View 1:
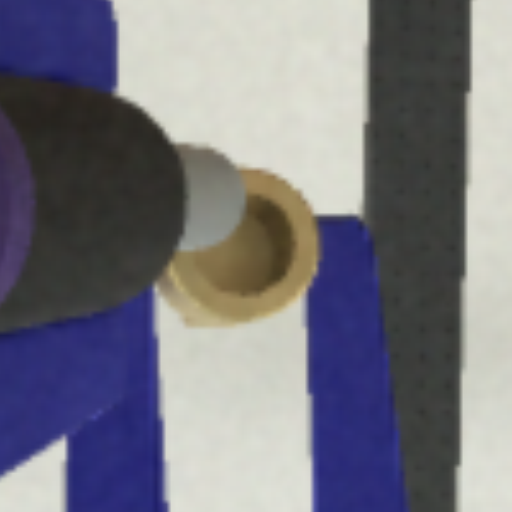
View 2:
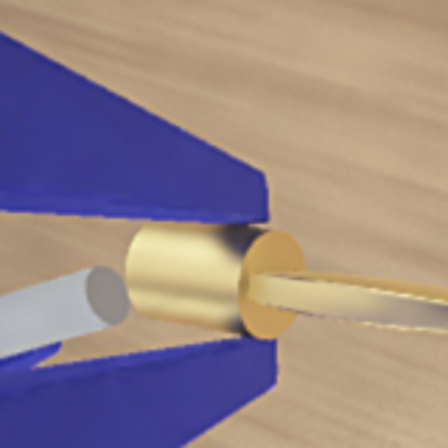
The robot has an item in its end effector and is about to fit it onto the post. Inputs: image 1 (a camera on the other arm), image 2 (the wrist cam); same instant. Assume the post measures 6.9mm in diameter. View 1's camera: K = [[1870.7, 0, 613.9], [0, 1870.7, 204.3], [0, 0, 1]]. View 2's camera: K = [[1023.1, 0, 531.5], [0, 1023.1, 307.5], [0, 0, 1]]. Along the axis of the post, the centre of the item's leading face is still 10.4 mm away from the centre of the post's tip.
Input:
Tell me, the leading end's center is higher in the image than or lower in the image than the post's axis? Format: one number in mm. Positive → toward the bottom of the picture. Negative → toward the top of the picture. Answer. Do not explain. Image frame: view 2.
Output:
-1.1

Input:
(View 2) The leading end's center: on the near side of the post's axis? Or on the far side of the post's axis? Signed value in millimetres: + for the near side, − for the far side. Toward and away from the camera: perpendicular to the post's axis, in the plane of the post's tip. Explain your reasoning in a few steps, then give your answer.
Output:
View 2: leading end at (162, 268), post at (108, 295)
View 1: leading end at (243, 243), post at (194, 197)
Let g be the gap along the axis, d the offset away from view 2's camera, and s the offset downward in view 2
s ≈ -1.1 mm
In view 2 it looks 6.0 mm out along the axis: 0.78 g + 0.63 d = 6.0
In view 1 it looks 3.4 mm across the axis (down is positive): -0.99 d - 0.15 s = 3.4
Solving: g = 10.3 mm, d = -3.3 mm
So: 3.3

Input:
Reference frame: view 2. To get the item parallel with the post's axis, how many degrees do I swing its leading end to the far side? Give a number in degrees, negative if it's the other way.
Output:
-9

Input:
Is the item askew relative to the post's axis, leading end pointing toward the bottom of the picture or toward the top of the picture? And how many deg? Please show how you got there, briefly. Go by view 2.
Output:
Leading end at (162, 268)
30 mm back along its center line: (410, 305)
If it were straight, that would be at (415, 192)
The difference has a component of 105.8 px toward the bottom of the picture
At about 10.48 px/mm, that's 105.8 / 10.48 = 10.1 mm
Its tail end leans asin(10.1 / 30) = 20° that way, so its leading end points toward the top of the picture
So: 20 degrees up

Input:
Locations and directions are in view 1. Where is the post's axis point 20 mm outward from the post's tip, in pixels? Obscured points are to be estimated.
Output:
(265, 195)

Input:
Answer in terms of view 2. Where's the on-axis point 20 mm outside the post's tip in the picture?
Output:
(259, 250)

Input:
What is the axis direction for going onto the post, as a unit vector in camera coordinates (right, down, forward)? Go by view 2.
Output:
[-0.92, 0.23, 0.30]

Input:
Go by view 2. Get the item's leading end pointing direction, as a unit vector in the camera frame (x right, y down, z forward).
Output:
[-0.92, -0.13, 0.38]

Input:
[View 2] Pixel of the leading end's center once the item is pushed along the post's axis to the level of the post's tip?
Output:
(85, 291)

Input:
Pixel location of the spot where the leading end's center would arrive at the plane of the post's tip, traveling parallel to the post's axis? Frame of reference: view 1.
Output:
(204, 249)
